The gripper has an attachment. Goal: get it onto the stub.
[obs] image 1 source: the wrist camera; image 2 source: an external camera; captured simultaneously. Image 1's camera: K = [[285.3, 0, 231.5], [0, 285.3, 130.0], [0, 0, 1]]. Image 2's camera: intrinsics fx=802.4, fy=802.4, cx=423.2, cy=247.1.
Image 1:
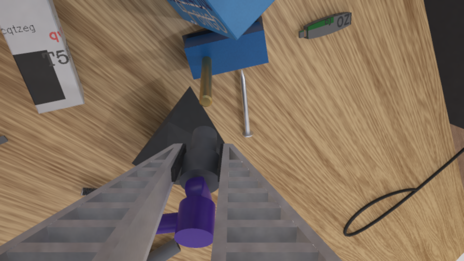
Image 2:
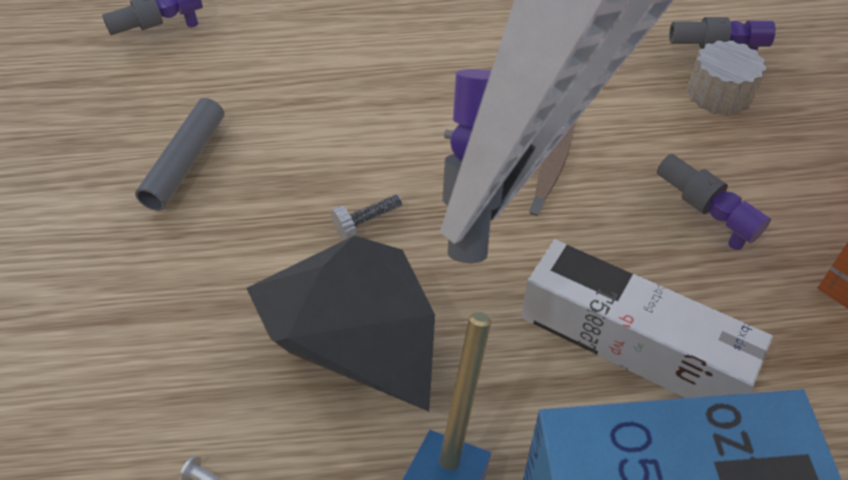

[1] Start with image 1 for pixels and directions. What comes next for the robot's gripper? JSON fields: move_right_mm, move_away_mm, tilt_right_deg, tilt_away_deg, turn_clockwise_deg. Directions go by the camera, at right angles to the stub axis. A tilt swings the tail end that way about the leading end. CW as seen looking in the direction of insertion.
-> {"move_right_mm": 0.0, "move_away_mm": -7.5, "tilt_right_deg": 3, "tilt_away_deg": -9, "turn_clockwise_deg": 0}
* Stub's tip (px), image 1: (205, 101)
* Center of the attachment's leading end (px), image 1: (204, 134)
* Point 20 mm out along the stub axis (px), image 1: (205, 125)
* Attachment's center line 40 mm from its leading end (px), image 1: (196, 217)
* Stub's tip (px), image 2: (480, 316)
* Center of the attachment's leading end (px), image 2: (467, 255)
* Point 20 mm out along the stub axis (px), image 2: (494, 253)
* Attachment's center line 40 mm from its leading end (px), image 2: (479, 104)
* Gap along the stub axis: 15.7 mm
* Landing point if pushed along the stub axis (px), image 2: (457, 304)
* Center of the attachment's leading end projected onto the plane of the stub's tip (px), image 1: (205, 115)
